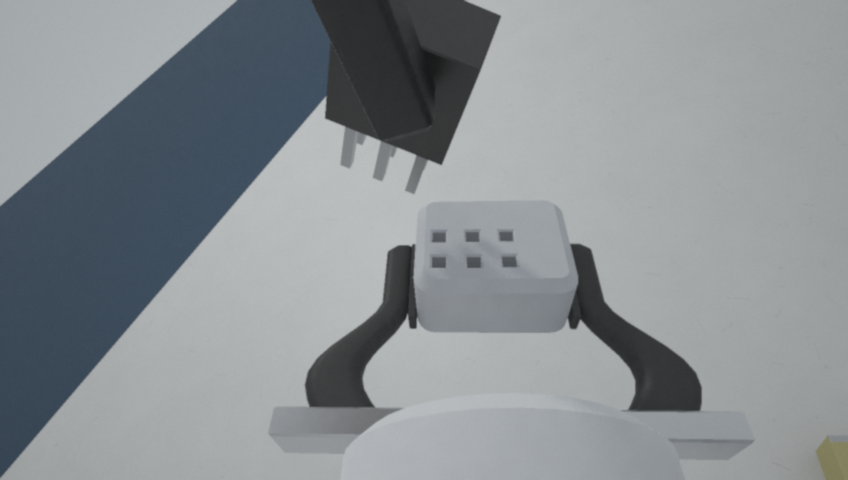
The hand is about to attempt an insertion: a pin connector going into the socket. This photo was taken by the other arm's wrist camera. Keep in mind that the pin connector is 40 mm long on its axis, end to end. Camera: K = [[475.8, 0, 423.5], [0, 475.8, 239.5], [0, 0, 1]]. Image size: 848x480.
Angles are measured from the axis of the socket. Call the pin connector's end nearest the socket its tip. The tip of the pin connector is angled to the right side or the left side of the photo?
It is angled to the left side.
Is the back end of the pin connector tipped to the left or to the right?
right
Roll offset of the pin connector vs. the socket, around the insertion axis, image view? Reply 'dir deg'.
cw 14
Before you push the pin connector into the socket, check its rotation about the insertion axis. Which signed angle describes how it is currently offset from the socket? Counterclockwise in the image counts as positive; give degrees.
-14°
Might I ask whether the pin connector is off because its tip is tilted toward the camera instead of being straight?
No
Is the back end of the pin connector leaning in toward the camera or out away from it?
toward
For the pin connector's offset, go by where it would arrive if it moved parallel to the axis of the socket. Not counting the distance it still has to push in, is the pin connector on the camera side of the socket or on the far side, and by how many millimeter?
On the far side, 17 mm.
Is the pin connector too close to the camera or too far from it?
Too far
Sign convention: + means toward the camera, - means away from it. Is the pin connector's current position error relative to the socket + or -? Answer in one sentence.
The error is -.
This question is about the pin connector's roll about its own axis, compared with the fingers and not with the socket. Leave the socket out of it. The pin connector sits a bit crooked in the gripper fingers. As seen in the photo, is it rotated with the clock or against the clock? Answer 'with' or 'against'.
with
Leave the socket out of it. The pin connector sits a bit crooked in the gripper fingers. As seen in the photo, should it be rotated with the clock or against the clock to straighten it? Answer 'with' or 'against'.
against
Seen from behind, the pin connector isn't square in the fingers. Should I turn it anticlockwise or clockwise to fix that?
anticlockwise
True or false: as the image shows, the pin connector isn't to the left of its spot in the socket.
False
